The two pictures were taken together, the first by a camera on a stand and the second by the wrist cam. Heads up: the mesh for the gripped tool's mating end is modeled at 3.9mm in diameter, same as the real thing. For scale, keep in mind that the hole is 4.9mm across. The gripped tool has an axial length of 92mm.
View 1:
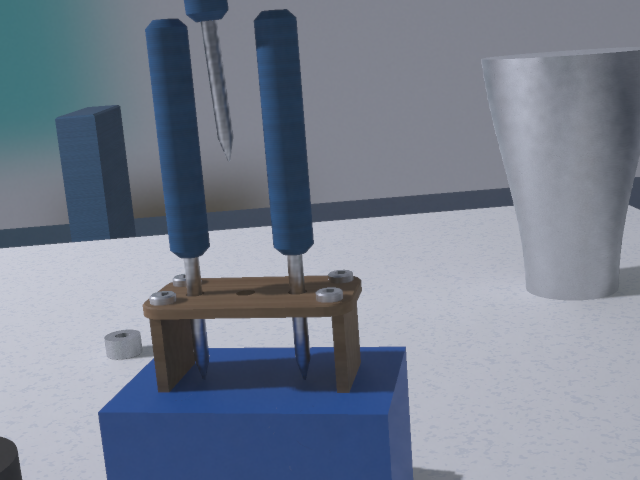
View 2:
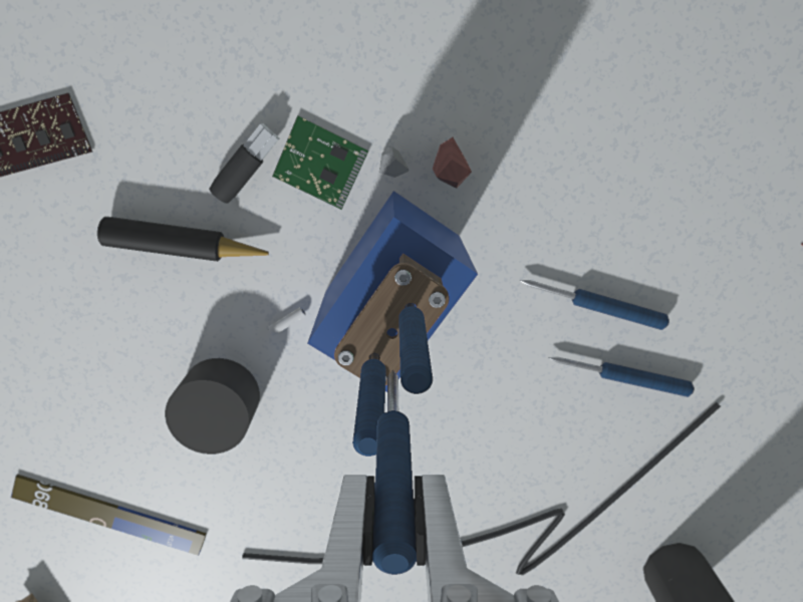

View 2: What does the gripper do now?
Tilt the gripped tool's tail end 3° nearer to the camera, pivoting on its leading end. Shift the gripped tool 1.1 mm nearer to the camera. Then guide it straight in.
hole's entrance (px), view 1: [245, 292]
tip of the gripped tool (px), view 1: [229, 161]
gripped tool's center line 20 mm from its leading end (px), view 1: [217, 79]
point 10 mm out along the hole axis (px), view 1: [242, 254]
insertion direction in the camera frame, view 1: [0.07, 0.97, 0.21]
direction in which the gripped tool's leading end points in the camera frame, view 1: [0.12, 0.96, 0.24]
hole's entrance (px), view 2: [392, 333]
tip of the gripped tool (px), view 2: [392, 370]
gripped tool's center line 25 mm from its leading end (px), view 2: [393, 406]
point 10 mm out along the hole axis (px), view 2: [392, 342]
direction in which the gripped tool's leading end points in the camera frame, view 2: [-0.01, -0.37, 0.93]
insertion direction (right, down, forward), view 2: [0.00, -0.32, 0.95]
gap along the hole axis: 34.0 mm
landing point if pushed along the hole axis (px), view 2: [392, 336]
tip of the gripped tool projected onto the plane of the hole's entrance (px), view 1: [241, 293]
